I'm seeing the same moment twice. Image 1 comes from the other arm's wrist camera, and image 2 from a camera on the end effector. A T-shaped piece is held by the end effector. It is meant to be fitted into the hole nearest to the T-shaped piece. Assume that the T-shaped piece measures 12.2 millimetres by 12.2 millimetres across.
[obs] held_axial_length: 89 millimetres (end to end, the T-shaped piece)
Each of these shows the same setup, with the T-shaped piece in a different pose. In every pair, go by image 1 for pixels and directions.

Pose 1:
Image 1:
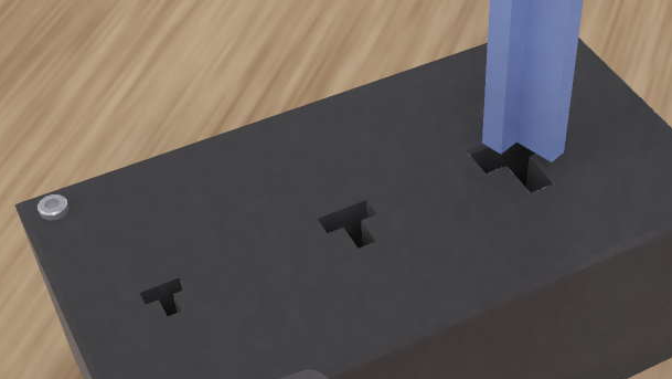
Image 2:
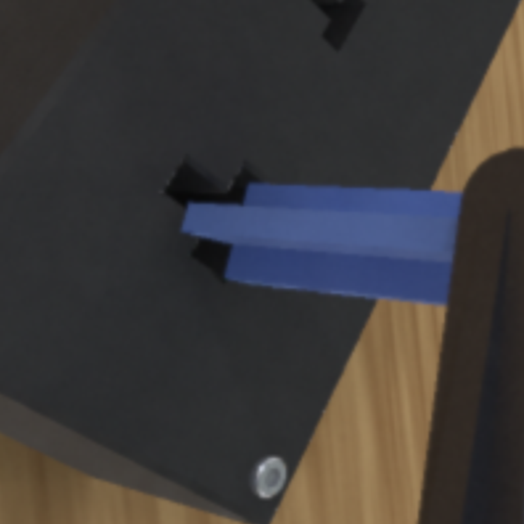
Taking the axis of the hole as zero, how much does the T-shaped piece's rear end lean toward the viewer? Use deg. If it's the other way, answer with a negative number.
-1
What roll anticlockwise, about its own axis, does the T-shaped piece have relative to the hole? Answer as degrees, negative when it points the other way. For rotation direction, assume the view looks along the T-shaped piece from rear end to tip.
19
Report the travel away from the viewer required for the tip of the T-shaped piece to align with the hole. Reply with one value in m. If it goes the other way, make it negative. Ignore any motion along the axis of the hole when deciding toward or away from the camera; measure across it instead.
-0.0025
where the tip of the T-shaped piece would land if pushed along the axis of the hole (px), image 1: (529, 153)
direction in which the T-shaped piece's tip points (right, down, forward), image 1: [-0.01, 0.65, 0.76]

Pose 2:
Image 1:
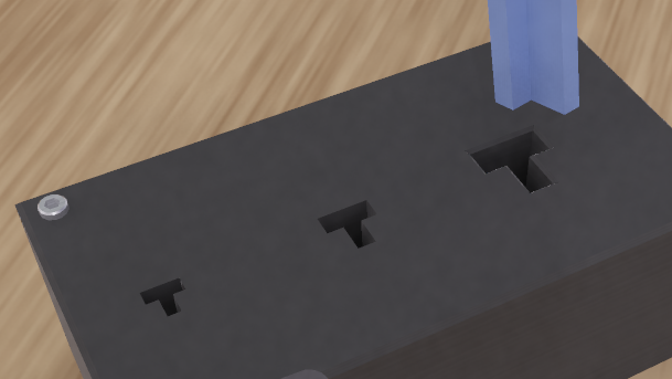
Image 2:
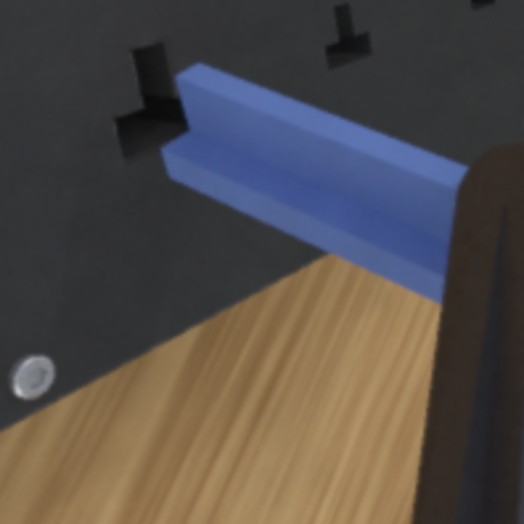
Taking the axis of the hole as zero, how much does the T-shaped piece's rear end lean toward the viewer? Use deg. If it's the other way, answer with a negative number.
-10
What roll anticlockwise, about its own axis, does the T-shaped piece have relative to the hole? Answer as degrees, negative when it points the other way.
12
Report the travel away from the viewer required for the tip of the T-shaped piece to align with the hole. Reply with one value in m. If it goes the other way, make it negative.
-0.0023
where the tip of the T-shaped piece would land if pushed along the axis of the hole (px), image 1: (539, 155)
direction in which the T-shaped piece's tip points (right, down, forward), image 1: [0.11, 0.77, 0.63]

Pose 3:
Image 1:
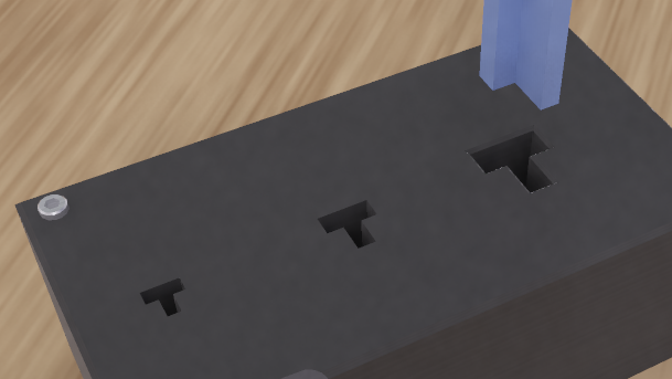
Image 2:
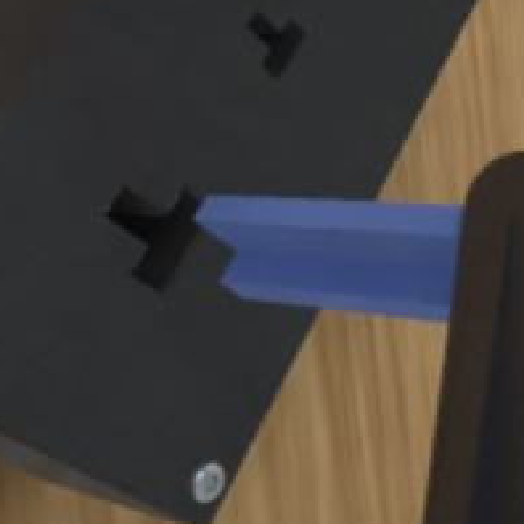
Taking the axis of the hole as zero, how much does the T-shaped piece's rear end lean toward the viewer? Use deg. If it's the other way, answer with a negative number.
0
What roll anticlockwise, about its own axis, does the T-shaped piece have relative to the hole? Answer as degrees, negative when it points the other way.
0
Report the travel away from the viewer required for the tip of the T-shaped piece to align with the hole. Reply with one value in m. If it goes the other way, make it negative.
0.0000
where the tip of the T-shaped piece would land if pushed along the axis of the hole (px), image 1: (521, 162)
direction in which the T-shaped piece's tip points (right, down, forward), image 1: [-0.01, 0.64, 0.77]

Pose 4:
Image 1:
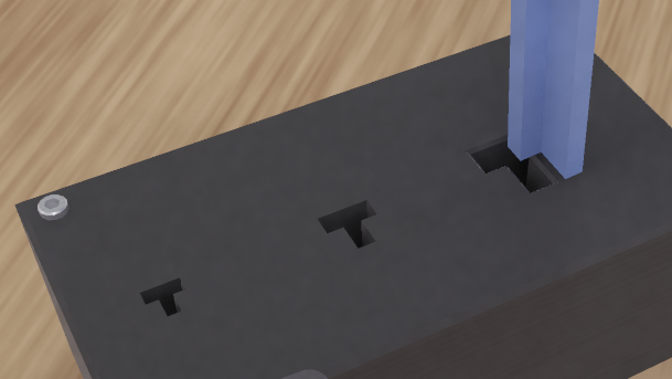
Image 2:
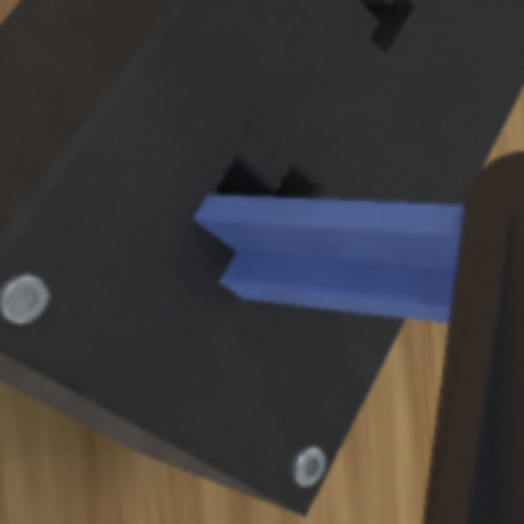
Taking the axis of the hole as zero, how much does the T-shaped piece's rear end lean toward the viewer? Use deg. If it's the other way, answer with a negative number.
2
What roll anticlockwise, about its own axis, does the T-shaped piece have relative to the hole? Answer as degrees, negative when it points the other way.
0
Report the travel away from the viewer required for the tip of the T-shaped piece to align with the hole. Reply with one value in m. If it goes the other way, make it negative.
-0.0017
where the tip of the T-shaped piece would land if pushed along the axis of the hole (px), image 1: (554, 159)
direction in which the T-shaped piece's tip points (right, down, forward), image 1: [0.04, 0.62, 0.78]
